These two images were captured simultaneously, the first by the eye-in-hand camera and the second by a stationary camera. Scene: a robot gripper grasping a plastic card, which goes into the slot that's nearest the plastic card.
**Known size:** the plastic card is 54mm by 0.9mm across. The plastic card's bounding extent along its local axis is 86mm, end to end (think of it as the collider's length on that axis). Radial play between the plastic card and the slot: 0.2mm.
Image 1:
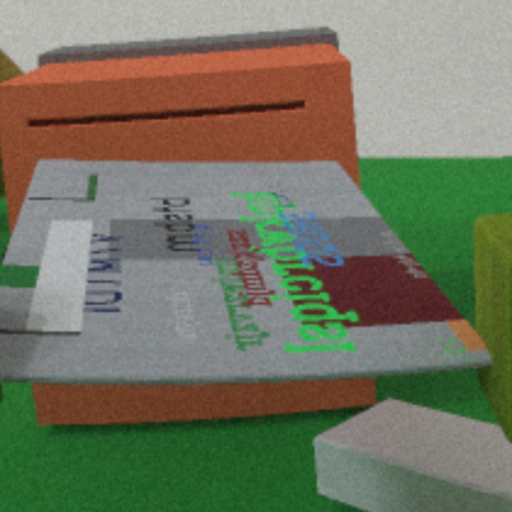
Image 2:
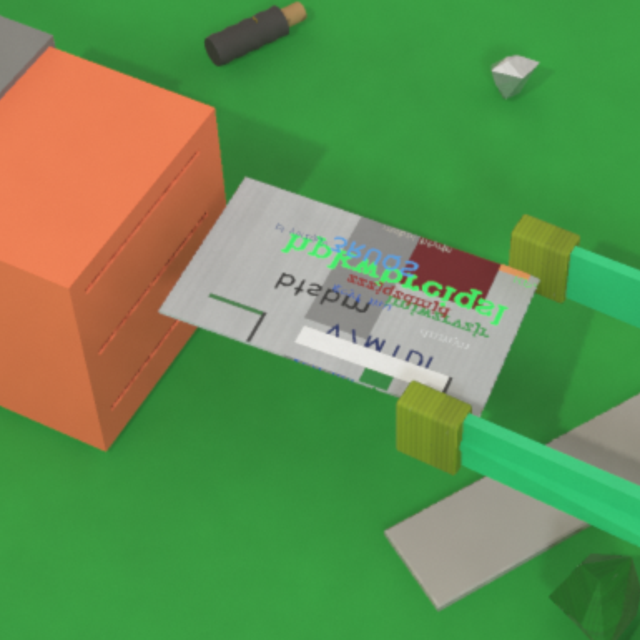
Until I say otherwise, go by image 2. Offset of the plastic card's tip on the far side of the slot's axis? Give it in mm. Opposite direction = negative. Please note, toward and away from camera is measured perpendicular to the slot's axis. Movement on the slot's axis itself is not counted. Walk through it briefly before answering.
Leading end at (203, 242), slot at (144, 218)
Gap along the axis ≈ 14.0 mm
Pushed straight in, it lands at (157, 224)
Its miss has a component of 14.0 px to the far side
Scale that way ≈ 1.61 px/mm
Offset = 14.0 / 1.61 = 8.7 mm
Answer: +8.7
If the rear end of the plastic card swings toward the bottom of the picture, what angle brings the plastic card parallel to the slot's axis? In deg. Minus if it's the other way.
+2
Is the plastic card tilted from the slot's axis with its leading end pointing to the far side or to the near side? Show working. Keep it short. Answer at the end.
Leading end at (203, 242)
50 mm back along its center line: (379, 303)
If it were straight, that would be at (371, 308)
The difference has a component of 7.5 px to the far side
At about 1.15 px/mm, that's 7.5 / 1.15 = 6.5 mm
Its rear end leans asin(6.5 / 50) = 7° that way, so its leading end points to the near side
Answer: near side
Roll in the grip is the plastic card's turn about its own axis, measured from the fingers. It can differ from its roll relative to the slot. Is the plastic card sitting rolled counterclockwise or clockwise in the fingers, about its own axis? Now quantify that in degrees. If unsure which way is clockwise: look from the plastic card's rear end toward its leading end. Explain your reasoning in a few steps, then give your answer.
Across its leading end, its midline runs from (160, 307) to (243, 181)
Square in the fingers, that would run from (160, 312) to (243, 175)
So it's rolled about 5° clockwise
Answer: 5 degrees clockwise
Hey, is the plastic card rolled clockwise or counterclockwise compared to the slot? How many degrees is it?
6 degrees clockwise
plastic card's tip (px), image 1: (188, 164)
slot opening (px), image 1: (165, 116)
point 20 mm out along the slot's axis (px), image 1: (155, 131)
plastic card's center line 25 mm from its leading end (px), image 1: (197, 204)
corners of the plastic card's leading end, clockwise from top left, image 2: (243, 179), (243, 182), (160, 308), (160, 306)
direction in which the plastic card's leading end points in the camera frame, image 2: [-0.94, -0.32, 0.12]
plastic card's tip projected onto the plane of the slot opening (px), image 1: (193, 151)
